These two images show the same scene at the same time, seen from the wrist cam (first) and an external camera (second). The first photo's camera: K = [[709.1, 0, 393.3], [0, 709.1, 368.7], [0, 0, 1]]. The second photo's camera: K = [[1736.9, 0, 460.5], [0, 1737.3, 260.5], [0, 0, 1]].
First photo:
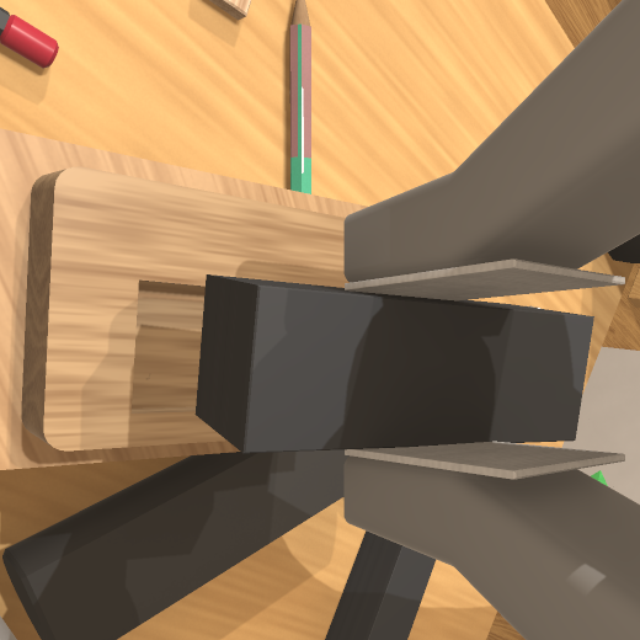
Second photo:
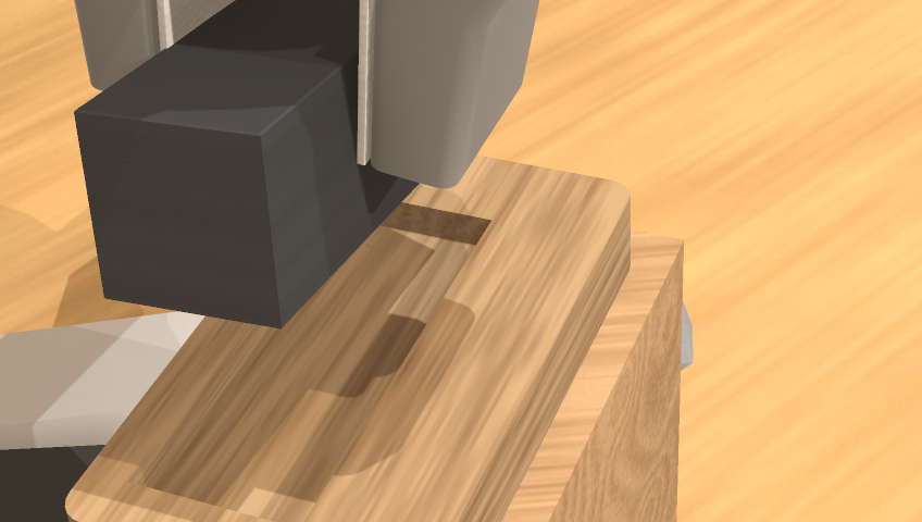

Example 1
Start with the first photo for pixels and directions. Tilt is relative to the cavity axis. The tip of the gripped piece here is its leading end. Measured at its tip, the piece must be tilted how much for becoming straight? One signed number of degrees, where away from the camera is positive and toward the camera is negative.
-9.7°
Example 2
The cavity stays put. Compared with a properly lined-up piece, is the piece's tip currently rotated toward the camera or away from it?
The tip is rotated 9.7° away from the camera.
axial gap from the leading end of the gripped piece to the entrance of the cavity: 24 mm
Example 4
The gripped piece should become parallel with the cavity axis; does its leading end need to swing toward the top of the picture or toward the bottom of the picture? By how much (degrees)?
down, 4.5°
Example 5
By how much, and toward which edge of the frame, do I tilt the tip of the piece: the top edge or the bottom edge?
4.5° toward the bottom edge
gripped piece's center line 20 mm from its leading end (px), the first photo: (438, 374)
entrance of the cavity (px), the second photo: (324, 340)
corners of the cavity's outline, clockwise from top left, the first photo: (138, 279), (403, 305), (394, 404), (131, 413)
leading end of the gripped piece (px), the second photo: (316, 196)
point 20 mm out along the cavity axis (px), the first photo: (350, 363)
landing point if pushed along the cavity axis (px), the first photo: (291, 340)
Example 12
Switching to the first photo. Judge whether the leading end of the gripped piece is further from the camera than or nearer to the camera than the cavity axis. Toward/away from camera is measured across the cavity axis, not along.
further
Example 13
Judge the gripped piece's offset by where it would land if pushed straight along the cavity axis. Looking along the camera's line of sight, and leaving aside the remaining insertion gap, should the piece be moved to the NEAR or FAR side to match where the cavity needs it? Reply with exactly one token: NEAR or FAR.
NEAR
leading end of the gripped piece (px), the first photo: (370, 352)
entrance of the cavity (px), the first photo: (286, 351)
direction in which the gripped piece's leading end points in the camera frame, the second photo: [0.05, 0.88, 0.47]
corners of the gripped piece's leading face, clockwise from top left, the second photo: (104, 299), (342, 93), (490, 110), (281, 330)
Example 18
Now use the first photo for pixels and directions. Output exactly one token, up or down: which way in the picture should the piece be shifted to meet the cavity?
down
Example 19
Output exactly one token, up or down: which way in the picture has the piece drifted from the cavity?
up
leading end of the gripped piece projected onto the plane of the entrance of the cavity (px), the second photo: (337, 349)
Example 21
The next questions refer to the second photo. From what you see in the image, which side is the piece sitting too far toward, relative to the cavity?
The right
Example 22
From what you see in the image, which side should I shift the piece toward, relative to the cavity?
The left
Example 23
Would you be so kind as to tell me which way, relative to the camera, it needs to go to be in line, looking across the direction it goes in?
Away from the camera
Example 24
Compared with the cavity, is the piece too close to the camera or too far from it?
Too close
